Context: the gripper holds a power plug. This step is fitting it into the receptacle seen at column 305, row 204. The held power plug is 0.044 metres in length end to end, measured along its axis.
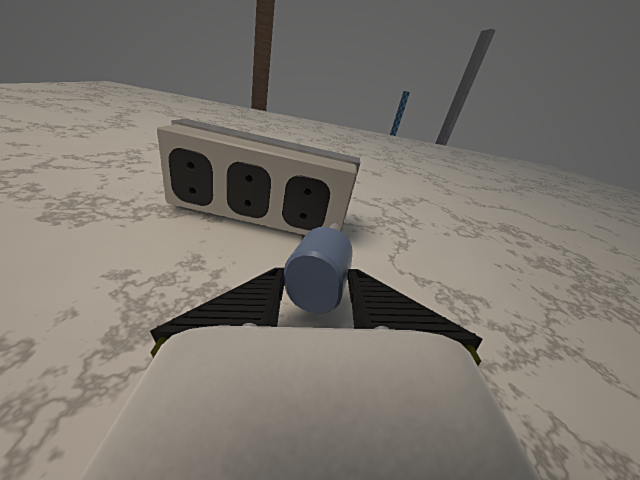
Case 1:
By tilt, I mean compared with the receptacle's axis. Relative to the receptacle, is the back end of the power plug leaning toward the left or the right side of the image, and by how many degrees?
Toward the left side, 9 degrees

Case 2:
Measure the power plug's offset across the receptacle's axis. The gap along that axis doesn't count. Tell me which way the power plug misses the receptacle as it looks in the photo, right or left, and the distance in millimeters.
Right, 24.1 millimeters

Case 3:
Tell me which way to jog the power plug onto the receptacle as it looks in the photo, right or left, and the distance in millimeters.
Left, 24.1 millimeters

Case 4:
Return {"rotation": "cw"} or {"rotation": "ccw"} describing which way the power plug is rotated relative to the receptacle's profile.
{"rotation": "ccw"}
